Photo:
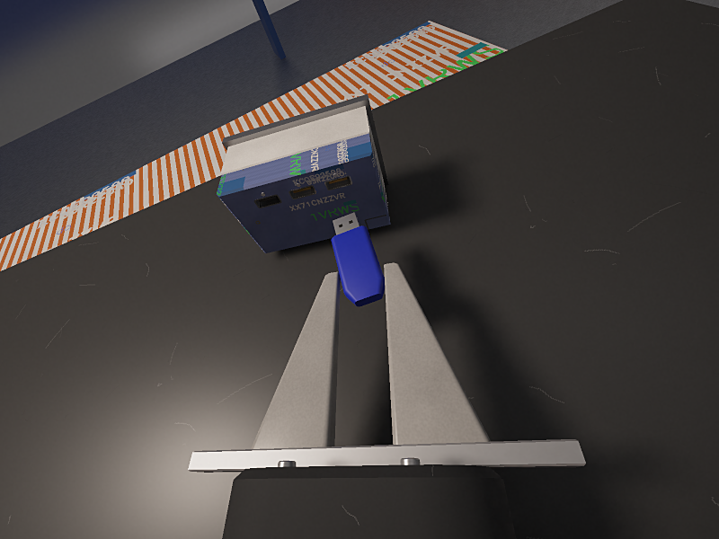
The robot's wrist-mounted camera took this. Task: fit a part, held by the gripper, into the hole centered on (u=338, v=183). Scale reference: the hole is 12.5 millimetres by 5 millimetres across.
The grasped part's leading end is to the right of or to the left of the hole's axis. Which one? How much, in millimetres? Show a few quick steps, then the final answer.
Tip at x=344, y=219, hole at x=338, y=183
Gap along the axis ≈ 16.8 mm
Pushed straight in, it lands at x=343, y=196
Its miss has a component of 3.9 px right
Scale that way ≈ 1.91 px/mm
Offset = 3.9 / 1.91 = 2.0 mm
Final answer: Right, 2.0 mm
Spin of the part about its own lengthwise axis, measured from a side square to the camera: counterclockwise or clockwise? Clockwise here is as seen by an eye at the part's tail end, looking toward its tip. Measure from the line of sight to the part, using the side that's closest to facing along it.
Counterclockwise
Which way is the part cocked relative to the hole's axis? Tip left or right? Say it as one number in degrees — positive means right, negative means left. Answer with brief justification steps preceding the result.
Tip at x=344, y=219
30 mm back along its center line: x=358, y=264
If it were straight, that would be at x=348, y=266
The difference has a component of 10.2 px right
At about 2.23 px/mm, that's 10.2 / 2.23 = 4.6 mm
Its tail end leans asin(4.6 / 30) = 9° that way, so its tip points left
Final answer: -9
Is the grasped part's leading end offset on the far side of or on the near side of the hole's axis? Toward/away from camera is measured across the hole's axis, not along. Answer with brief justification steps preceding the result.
Tip at x=344, y=219, hole at x=338, y=183
Gap along the axis ≈ 16.8 mm
Pushed straight in, it lands at x=343, y=196
Its miss has a component of 13.8 px to the far side
Scale that way ≈ 1.51 px/mm
Offset = 13.8 / 1.51 = 9.1 mm
Final answer: Far side
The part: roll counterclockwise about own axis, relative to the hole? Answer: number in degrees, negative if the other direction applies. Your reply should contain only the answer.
1
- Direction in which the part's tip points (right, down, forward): [-0.23, -0.77, 0.59]
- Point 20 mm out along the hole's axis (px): x=340, y=210
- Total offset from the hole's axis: 9.4 mm
